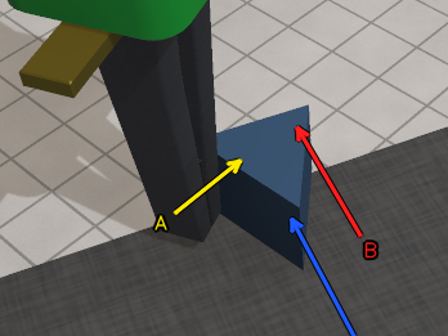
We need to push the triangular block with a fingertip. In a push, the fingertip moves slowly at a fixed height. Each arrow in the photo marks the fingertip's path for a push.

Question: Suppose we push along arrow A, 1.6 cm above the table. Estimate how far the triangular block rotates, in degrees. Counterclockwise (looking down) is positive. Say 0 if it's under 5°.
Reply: -52
